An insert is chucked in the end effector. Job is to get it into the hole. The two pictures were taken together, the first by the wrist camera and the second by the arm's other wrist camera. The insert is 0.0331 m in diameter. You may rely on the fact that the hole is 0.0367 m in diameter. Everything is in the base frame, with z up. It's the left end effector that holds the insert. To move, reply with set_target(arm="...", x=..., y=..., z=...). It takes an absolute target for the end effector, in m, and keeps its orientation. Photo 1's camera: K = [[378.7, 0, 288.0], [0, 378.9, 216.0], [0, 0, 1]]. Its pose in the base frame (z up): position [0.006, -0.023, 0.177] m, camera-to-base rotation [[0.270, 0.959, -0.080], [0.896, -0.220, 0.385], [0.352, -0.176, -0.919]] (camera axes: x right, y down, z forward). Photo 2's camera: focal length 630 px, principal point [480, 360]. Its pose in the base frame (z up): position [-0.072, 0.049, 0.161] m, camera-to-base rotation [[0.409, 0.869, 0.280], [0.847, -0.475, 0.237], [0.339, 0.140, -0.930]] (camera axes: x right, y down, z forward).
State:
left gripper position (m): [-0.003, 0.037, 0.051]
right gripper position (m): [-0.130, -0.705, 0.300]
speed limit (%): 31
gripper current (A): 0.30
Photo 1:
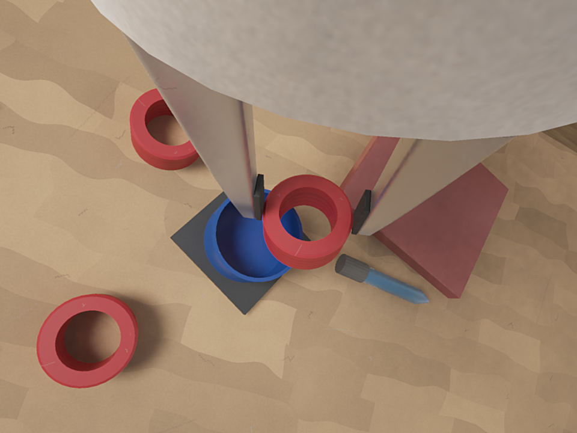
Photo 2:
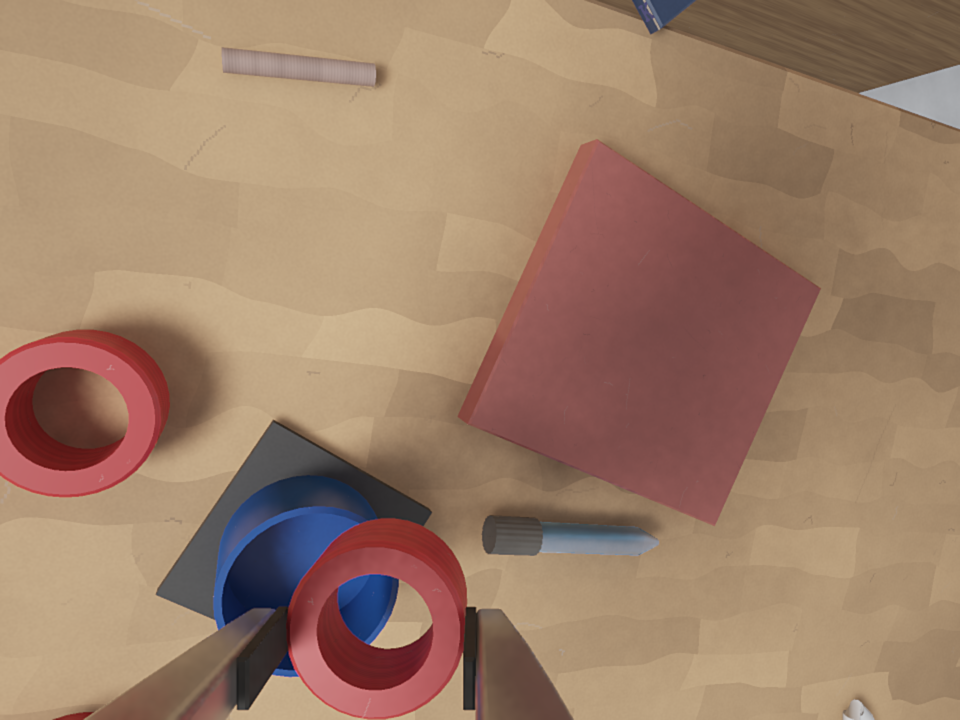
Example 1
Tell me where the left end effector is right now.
[-0.003, 0.037, 0.051]
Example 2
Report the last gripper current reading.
0.30 A
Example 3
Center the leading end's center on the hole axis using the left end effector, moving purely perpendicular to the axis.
set_target(arm="left", x=-0.007, y=0.022, z=0.051)
